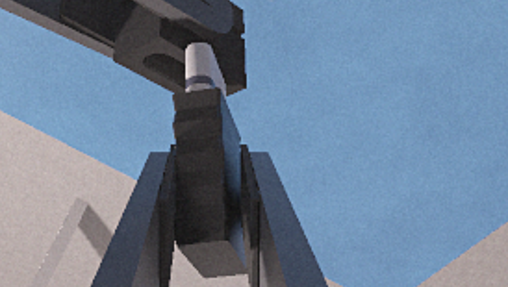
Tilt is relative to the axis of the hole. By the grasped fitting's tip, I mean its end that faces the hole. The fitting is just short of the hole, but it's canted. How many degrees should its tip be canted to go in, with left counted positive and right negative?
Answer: -2.2°
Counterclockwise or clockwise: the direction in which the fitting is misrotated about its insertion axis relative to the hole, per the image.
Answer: clockwise
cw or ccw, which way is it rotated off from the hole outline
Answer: cw
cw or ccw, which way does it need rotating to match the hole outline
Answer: ccw
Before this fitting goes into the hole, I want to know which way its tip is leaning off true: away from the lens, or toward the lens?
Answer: Away from the lens
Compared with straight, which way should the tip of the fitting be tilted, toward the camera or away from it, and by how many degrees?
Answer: Toward the camera, 1.8°
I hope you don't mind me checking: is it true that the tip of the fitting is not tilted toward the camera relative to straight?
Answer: Yes
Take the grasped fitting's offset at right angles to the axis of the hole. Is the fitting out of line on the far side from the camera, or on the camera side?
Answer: On the camera side, 5.3 mm.
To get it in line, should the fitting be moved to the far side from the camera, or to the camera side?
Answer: To the far side from the camera, 5.3 mm.
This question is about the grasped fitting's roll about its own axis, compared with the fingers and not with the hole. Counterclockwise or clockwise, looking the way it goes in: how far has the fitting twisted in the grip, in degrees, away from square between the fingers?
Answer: counterclockwise, 12.7 degrees
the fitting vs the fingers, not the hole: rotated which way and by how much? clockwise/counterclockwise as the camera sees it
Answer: counterclockwise, 12.7°
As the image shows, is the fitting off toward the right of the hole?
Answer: Yes
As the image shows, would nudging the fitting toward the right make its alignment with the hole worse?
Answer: Yes
